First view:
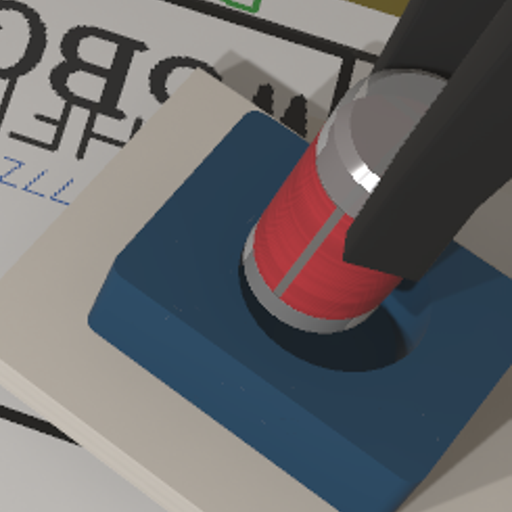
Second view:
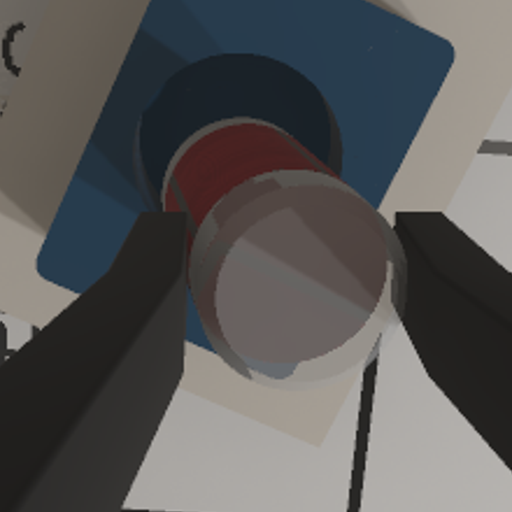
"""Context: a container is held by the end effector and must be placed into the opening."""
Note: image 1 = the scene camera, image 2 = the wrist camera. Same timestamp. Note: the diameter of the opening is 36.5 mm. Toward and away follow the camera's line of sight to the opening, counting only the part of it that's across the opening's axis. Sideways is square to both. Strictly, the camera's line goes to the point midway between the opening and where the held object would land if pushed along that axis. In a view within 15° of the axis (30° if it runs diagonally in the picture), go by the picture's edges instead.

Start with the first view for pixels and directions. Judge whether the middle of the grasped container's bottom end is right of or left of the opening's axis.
Left
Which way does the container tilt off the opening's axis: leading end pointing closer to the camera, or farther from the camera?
Farther
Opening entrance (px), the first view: x=334, y=286
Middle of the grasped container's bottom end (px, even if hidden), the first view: x=311, y=271
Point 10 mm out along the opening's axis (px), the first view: x=352, y=259
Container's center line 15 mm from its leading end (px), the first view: x=336, y=238
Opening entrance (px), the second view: x=237, y=158
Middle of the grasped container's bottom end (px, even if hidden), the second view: x=237, y=192
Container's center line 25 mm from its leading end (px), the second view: x=262, y=228
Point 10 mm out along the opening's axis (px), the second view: x=239, y=170
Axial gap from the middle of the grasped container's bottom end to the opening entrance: 2.7 mm
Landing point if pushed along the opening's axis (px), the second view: x=237, y=188
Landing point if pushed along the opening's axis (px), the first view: x=306, y=278
